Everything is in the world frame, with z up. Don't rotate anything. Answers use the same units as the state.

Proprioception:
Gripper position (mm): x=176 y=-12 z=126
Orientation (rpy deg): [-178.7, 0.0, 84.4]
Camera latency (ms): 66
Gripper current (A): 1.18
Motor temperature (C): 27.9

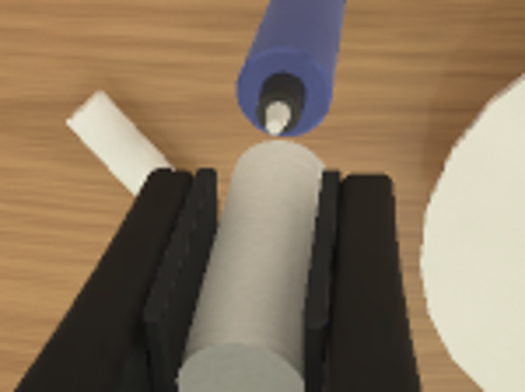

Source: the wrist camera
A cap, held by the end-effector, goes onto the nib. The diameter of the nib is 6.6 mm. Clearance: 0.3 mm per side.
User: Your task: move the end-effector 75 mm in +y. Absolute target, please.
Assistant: x=176 y=63 z=126
